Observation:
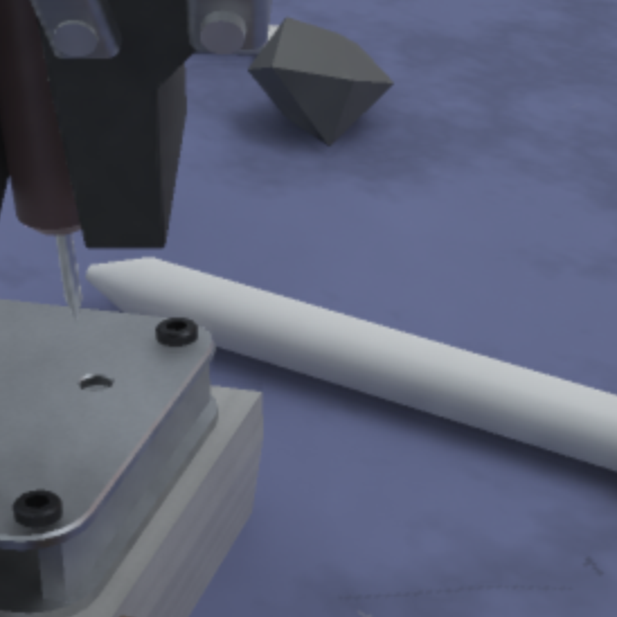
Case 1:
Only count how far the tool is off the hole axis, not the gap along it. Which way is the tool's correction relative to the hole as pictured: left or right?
Right
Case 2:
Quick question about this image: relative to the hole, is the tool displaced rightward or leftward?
It's displaced leftward.
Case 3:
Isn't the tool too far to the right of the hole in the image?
No
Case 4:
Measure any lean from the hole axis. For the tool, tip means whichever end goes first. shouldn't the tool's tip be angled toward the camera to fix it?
yes
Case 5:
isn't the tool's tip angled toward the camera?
no
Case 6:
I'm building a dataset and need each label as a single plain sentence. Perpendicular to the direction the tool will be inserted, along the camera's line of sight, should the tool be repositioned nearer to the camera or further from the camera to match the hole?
It should be repositioned nearer to the camera.
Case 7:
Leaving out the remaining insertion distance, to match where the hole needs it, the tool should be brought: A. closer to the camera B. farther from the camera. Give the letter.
A
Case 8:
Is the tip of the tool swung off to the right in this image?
Yes.
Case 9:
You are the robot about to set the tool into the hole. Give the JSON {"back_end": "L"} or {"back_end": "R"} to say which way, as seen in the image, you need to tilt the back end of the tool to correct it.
{"back_end": "R"}
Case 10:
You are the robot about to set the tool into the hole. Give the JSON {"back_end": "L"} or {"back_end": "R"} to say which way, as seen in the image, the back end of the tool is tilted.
{"back_end": "L"}
